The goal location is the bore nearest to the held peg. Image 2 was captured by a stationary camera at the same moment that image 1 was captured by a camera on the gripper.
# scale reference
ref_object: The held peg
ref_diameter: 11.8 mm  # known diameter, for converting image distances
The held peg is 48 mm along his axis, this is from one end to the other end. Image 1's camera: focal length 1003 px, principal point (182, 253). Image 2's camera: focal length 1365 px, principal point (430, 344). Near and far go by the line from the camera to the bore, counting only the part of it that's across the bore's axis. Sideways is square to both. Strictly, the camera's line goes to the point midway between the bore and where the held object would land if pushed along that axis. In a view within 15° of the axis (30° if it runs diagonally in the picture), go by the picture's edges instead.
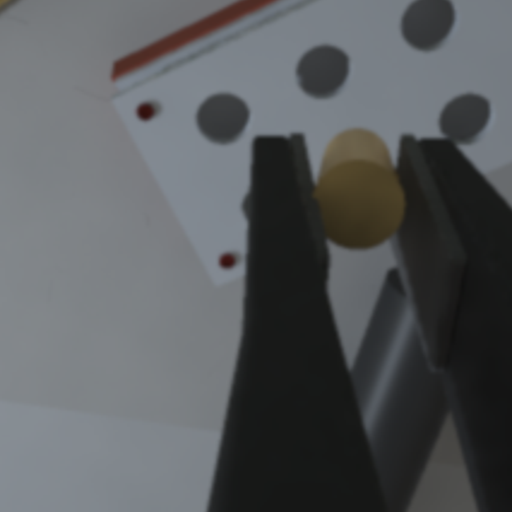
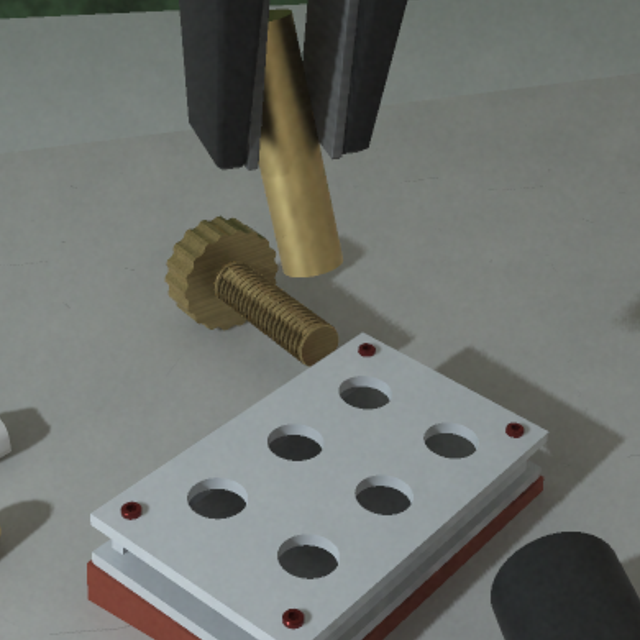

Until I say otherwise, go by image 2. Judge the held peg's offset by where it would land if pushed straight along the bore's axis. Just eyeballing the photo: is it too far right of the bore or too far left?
It's too far right.

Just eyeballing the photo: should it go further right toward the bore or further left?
It should go further left.

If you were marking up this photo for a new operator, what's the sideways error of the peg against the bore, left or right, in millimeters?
Right, 0.8 mm

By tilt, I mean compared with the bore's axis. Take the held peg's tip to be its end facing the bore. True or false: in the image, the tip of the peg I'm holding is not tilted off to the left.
True

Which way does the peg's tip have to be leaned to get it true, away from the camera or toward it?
Away
